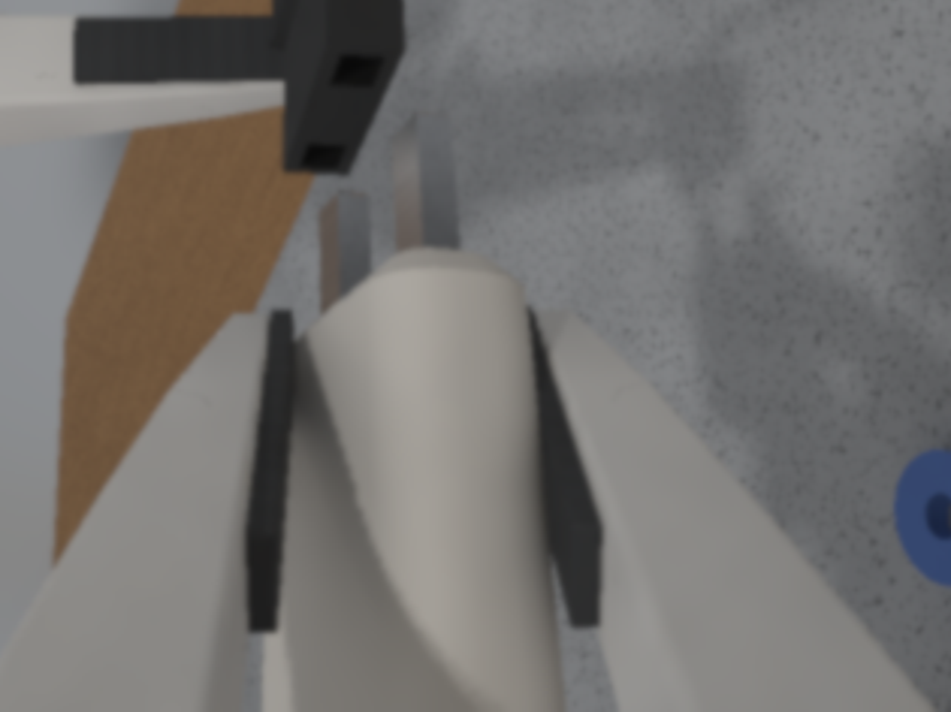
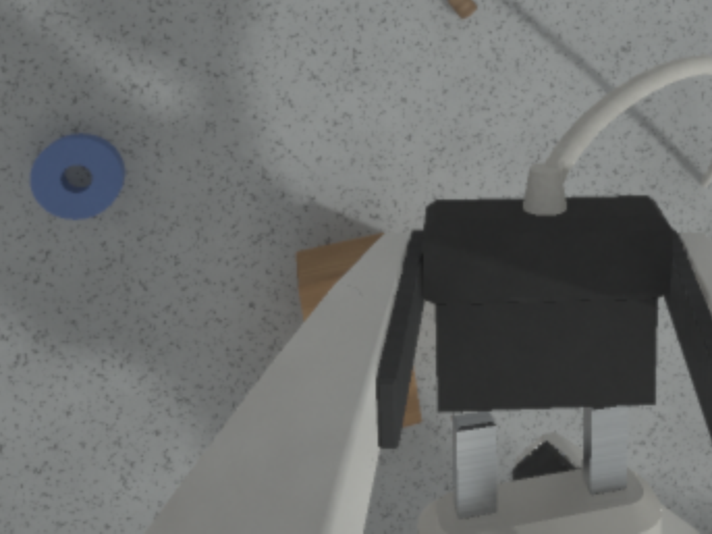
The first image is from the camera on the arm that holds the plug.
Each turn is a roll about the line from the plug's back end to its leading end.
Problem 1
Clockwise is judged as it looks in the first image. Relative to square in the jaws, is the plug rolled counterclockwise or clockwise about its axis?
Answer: clockwise
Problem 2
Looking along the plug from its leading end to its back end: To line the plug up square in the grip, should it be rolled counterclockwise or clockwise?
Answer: clockwise
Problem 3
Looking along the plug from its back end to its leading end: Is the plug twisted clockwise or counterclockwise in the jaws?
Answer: clockwise
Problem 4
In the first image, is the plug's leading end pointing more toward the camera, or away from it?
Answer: away
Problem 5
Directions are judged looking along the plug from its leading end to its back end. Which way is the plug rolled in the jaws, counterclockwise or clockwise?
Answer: counterclockwise
